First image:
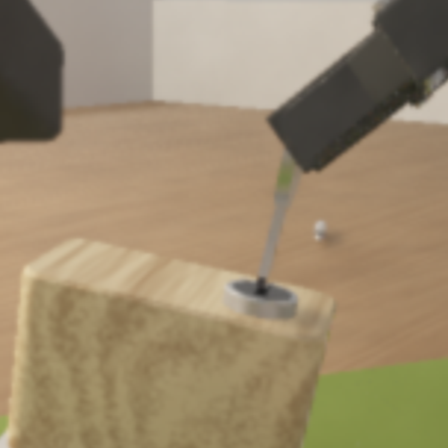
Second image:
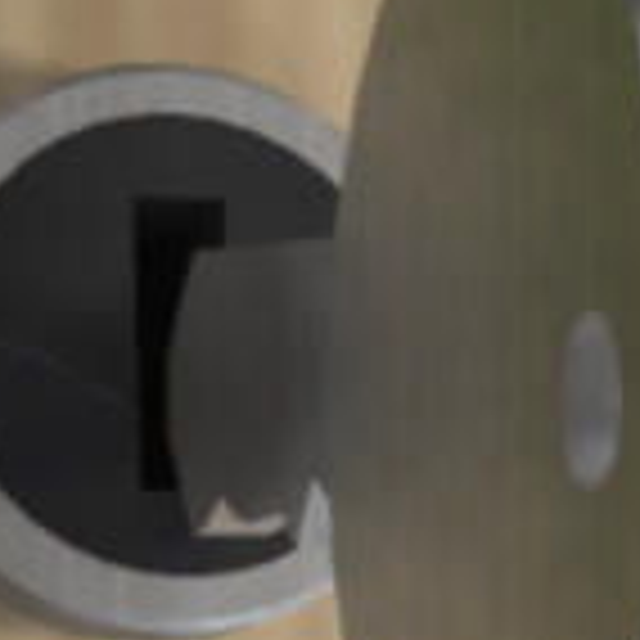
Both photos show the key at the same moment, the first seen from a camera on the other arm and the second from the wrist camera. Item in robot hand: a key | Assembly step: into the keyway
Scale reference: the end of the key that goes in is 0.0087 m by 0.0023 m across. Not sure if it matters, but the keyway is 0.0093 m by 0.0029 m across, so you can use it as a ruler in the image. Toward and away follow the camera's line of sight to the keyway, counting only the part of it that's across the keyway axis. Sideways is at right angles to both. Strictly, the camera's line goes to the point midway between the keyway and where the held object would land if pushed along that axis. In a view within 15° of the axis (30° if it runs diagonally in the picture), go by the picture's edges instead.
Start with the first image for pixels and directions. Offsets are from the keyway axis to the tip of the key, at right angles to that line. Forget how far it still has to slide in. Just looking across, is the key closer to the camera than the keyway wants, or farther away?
farther away
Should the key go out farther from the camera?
No
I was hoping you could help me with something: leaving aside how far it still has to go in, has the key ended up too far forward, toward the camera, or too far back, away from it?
back
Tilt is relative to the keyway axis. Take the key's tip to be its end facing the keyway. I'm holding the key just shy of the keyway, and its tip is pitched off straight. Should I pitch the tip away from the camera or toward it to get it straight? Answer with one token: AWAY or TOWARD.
AWAY
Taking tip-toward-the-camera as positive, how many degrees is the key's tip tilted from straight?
8 degrees
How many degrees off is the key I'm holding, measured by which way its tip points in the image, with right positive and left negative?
-3°
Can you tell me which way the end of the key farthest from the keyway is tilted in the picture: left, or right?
Right
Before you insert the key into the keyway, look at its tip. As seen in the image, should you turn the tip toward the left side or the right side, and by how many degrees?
The right side, 3 degrees
